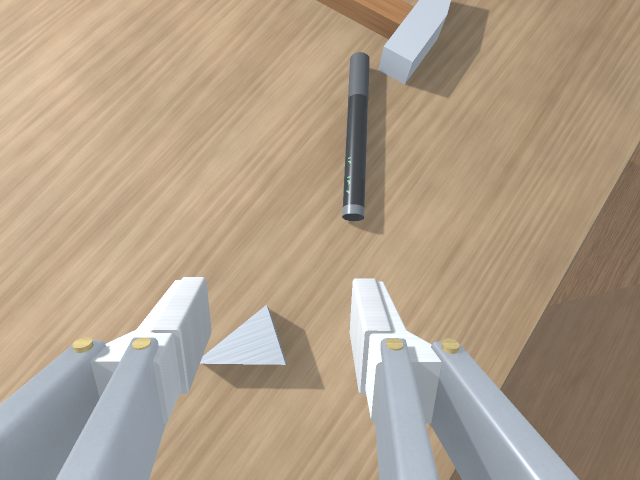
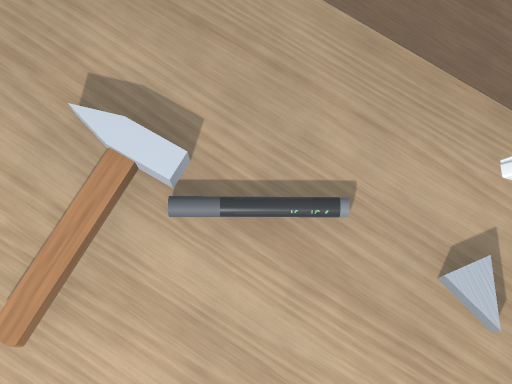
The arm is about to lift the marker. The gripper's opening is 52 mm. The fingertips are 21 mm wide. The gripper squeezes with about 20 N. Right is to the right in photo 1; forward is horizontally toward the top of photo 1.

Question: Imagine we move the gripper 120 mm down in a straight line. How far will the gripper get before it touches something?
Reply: About 104 mm
